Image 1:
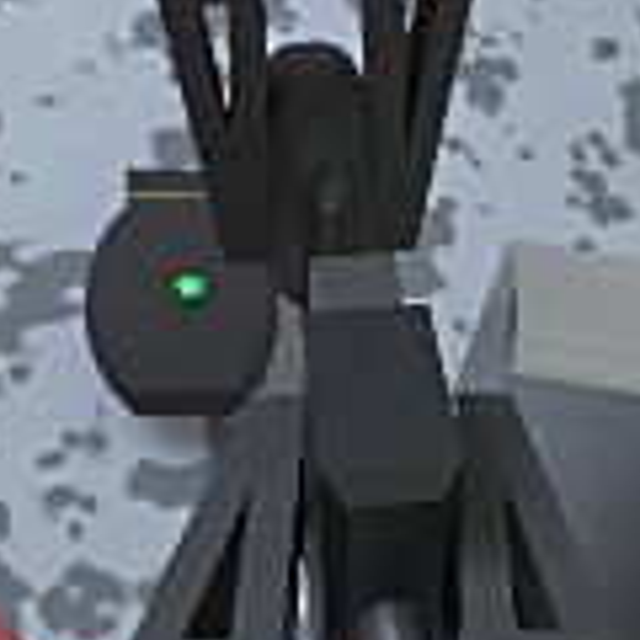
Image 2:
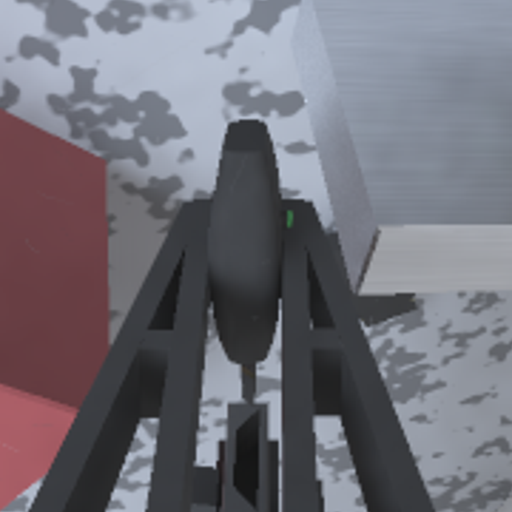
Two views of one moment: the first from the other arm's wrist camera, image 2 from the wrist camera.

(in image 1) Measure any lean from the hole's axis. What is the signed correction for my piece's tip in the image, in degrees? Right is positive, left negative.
-2.6°
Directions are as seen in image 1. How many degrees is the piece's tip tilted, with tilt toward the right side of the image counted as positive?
2.6°
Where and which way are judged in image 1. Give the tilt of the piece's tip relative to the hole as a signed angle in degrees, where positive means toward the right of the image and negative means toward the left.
+2.6°
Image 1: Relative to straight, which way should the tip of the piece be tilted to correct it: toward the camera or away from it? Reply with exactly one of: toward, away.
away
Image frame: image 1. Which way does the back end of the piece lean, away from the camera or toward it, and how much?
Away from the camera, 10.7 degrees.
